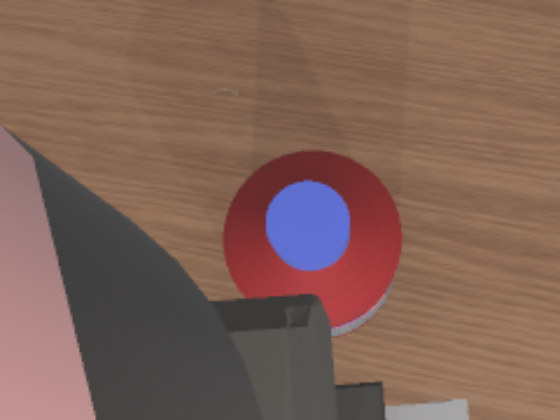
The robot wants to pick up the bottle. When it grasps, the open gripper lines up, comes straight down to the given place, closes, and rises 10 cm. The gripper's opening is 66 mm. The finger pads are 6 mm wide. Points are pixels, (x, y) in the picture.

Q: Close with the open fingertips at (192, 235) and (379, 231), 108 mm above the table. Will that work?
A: Yes
